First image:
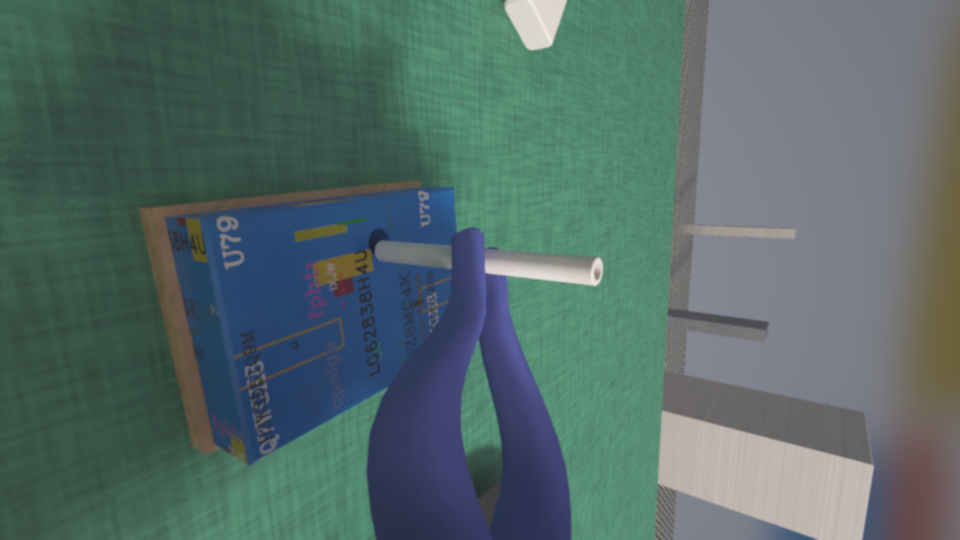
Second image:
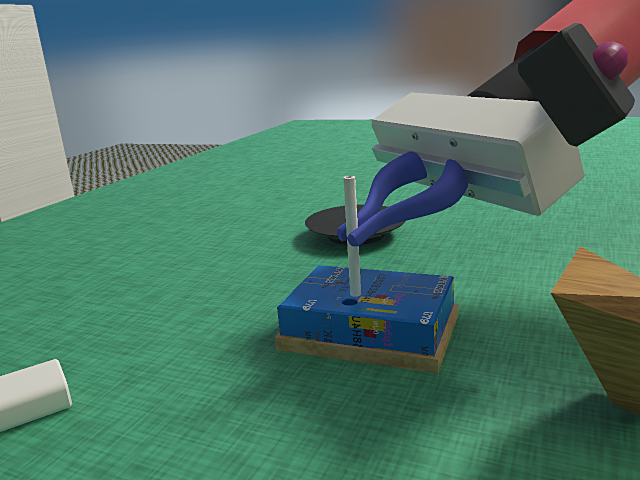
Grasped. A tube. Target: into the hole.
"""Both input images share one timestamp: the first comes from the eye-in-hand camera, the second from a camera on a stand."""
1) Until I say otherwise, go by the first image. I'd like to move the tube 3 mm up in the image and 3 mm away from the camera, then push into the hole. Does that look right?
Yes. It's already straight, so go ahead.
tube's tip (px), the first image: (382, 250)
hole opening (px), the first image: (380, 242)
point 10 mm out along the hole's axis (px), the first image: (402, 244)
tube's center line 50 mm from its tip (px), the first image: (519, 263)
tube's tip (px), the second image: (355, 294)
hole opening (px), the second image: (349, 301)
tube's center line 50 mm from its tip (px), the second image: (351, 213)
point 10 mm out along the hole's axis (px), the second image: (348, 286)
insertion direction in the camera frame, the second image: [0.07, 0.94, 0.33]
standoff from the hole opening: 5 mm
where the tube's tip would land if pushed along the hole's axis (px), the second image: (356, 301)
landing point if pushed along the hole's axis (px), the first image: (373, 249)
